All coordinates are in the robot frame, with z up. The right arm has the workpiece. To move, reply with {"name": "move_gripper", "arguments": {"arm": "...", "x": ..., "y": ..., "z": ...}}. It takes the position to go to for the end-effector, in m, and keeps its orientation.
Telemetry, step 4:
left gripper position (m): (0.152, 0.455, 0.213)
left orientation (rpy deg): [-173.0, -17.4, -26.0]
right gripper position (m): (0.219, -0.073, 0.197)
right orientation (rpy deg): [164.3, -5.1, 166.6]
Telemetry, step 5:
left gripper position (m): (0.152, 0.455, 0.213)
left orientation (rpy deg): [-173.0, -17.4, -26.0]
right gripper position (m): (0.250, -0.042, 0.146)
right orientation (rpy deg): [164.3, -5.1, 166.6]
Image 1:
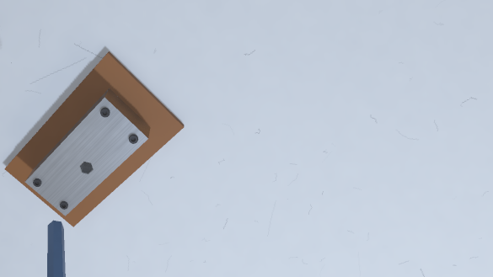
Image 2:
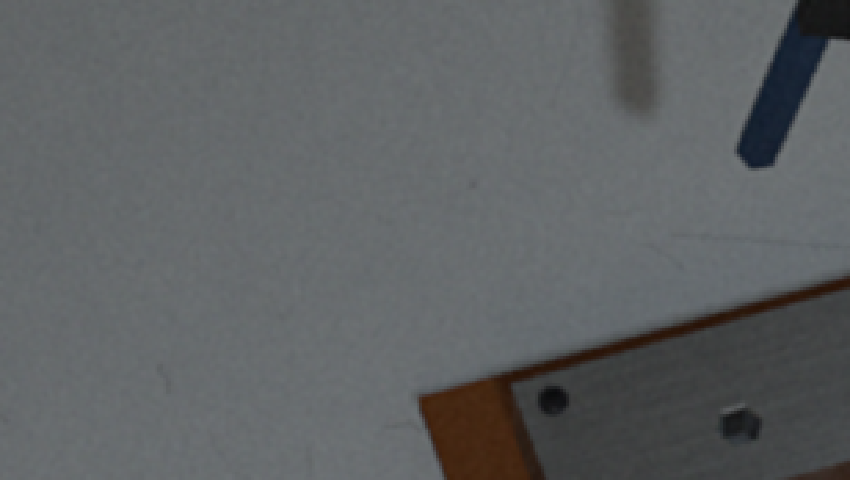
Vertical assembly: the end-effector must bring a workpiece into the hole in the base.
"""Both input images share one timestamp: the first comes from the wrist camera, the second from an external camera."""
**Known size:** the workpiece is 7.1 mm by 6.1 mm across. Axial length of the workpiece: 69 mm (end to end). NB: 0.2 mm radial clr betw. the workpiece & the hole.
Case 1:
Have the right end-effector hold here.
{"name": "move_gripper", "arguments": {"arm": "right", "x": 0.250, "y": -0.042, "z": 0.146}}
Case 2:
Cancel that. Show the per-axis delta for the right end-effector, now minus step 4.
(0.031, 0.031, -0.051)
